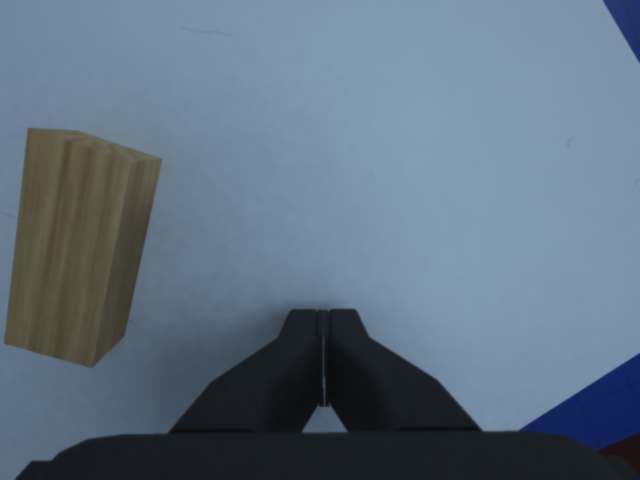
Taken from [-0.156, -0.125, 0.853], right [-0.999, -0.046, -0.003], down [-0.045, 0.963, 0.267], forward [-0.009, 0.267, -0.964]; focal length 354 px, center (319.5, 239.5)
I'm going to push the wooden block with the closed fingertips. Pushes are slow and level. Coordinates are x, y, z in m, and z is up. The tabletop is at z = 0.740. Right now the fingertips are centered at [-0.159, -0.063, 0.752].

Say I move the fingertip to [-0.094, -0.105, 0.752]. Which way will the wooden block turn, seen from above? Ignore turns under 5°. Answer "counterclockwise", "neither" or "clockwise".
counterclockwise

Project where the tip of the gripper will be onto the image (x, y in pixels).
[104, 206]
